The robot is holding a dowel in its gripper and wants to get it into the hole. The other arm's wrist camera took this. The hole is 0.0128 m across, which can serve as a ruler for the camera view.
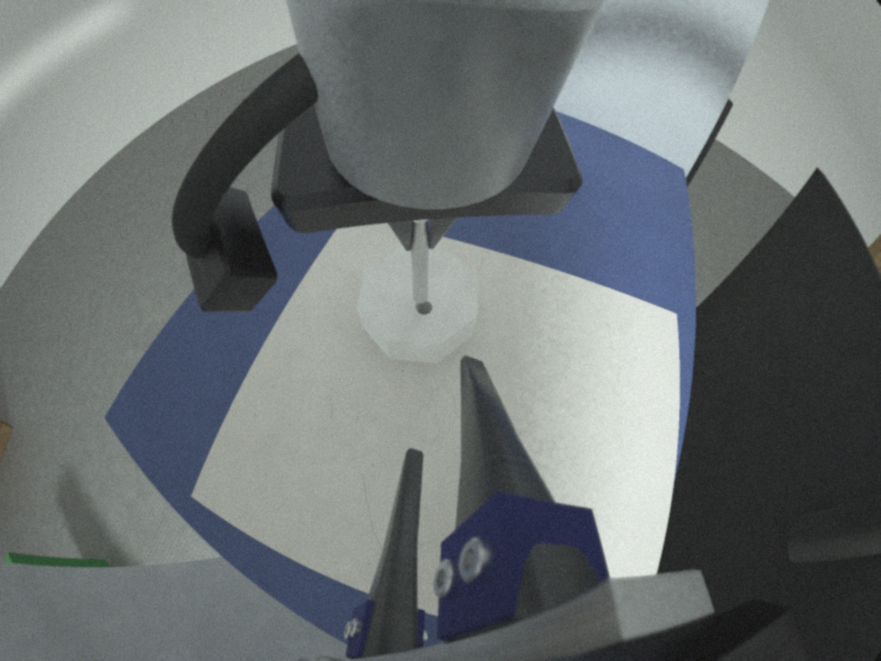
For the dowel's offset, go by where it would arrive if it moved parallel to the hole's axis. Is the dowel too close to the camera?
No.
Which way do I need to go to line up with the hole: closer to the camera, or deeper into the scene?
Closer to the camera.
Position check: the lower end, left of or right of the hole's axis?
Left
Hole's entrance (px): (424, 306)
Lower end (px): (420, 297)
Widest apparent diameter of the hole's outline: 16 px
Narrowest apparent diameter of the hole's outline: 14 px
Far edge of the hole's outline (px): (424, 300)
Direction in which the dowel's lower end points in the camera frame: [-0.03, 0.49, 0.87]
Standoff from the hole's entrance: 9.9 mm
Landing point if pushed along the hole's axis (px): (420, 304)
